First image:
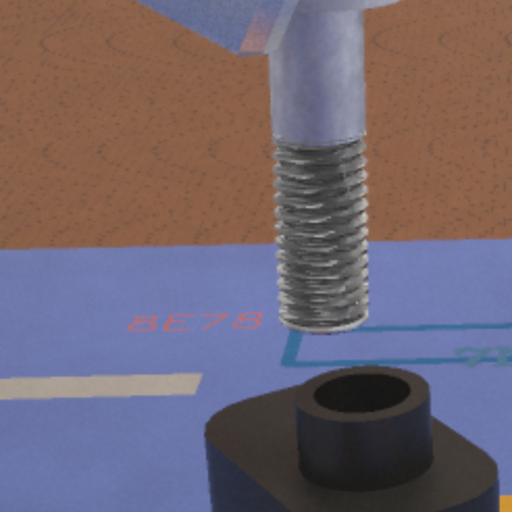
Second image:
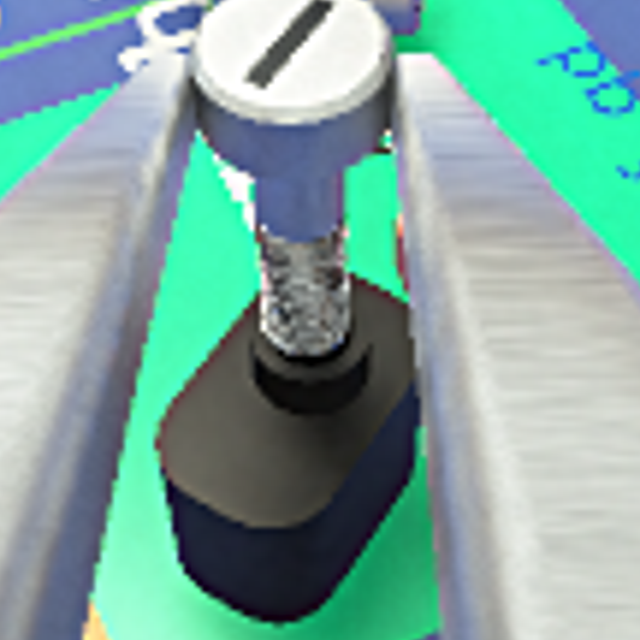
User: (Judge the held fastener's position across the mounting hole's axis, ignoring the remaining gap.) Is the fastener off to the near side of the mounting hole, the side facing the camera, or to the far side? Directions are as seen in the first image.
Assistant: far
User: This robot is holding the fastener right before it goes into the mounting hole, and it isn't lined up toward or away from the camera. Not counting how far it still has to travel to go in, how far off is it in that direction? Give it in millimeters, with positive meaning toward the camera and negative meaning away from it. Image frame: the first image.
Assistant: -3.0 mm
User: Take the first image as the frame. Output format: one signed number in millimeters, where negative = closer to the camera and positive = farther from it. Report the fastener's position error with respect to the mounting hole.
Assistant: 3.0
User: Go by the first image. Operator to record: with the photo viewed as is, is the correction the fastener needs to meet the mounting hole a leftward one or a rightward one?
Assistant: Rightward
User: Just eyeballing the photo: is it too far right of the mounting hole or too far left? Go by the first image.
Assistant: It's too far left.
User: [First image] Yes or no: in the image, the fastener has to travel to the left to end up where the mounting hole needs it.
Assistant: No
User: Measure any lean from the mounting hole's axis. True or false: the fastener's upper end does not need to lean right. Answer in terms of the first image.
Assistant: true
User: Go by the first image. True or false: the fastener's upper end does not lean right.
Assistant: false
